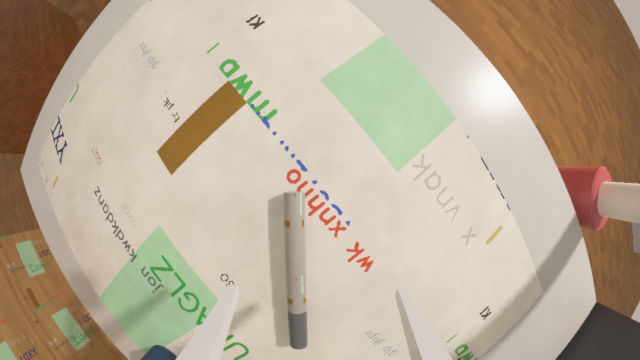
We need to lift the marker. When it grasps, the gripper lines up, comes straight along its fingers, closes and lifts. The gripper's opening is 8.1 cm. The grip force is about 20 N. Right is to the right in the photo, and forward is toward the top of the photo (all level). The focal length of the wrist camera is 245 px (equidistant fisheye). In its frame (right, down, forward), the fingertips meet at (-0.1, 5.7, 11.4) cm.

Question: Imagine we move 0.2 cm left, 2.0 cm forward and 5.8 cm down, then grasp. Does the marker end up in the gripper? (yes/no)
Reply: no

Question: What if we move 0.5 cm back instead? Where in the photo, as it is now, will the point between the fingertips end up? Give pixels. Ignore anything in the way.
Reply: (317, 302)

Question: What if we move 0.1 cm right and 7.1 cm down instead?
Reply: (320, 250)
